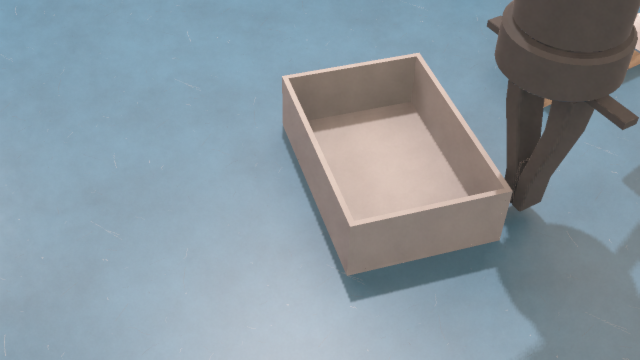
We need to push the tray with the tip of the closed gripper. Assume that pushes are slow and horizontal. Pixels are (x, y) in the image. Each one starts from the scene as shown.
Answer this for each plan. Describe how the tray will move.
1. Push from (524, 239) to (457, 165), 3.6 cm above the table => It slides, and turns counterclockwise by about 15° (seen from above).
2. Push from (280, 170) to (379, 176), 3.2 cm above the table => It slides, and turns counterclockwise by about 25° (seen from above).
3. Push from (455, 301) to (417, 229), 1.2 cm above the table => It slides along with almost no turn.
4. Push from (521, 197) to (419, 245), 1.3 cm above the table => It slides, and turns clockwise by about 35° (seen from above).
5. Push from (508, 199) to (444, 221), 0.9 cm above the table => It slides, and turns clockwise by about 25° (seen from above).
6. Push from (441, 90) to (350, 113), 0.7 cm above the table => It slides, and turns counterclockwise by about 30° (seen from above).
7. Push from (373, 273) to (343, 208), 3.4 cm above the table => It slides, and turns clockwise by about 15° (seen from above).
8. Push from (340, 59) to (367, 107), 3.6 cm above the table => It slides along with almost no turn.
